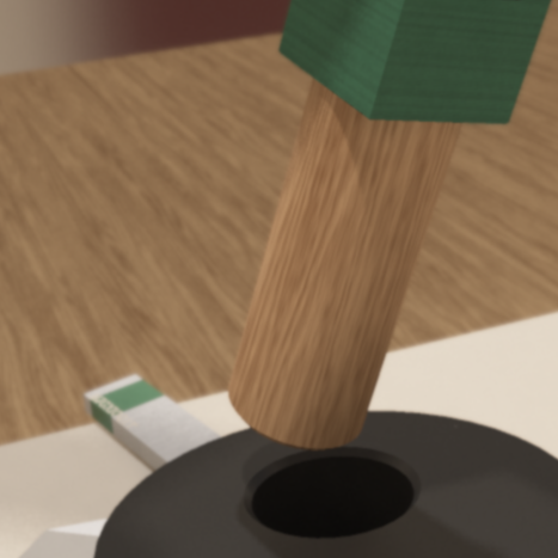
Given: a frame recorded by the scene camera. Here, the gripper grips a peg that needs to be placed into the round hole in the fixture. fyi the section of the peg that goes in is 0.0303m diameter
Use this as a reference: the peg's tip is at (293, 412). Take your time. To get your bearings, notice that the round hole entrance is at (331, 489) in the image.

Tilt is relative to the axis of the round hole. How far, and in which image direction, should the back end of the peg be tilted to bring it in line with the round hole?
20° to the left
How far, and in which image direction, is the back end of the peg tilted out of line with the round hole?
20° to the right
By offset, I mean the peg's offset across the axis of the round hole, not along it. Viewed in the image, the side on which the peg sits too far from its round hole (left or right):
Left
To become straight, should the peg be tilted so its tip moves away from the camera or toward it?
It should be tilted so its tip moves toward the camera.
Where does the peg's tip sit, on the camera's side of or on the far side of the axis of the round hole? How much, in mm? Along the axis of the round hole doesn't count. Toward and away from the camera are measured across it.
far side, 6.0 mm
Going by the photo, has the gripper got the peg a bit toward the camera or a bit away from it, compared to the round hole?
A bit away from the camera, 6.0 mm.
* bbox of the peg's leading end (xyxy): [235, 377, 351, 450]
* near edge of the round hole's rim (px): (337, 533)
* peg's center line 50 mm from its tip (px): (354, 208)
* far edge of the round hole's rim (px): (326, 450)
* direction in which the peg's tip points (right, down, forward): [-0.23, 0.89, 0.38]
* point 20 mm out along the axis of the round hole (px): (322, 404)
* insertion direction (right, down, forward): [0.11, 0.96, 0.26]
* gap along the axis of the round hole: 16.0 mm
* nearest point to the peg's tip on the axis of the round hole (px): (324, 421)
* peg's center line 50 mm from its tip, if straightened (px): (268, 191)
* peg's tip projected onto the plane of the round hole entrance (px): (300, 478)
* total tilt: 21°
